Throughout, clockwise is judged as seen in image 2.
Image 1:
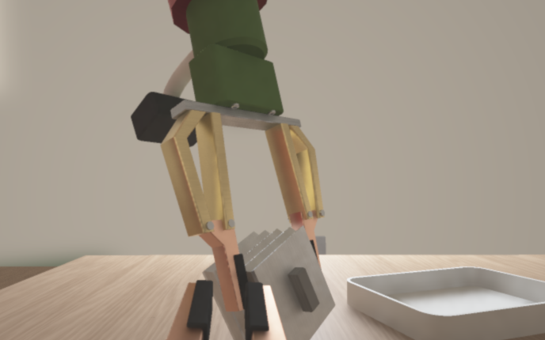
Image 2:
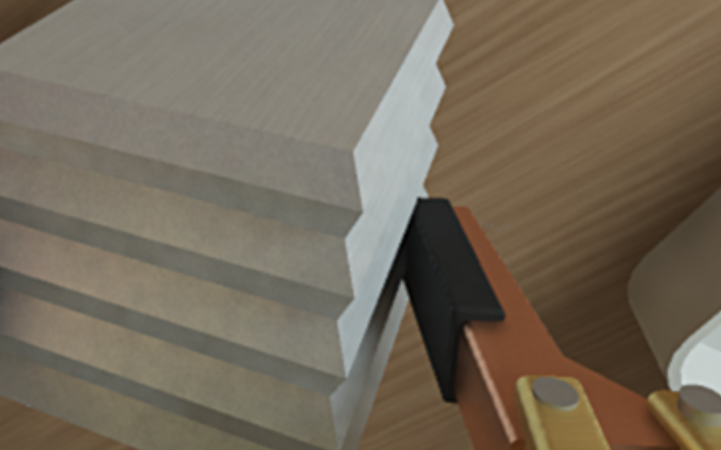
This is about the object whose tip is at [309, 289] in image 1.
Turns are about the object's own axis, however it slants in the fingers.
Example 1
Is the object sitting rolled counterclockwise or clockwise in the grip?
Clockwise
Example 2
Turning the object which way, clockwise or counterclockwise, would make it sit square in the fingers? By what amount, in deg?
Counterclockwise, 22 degrees
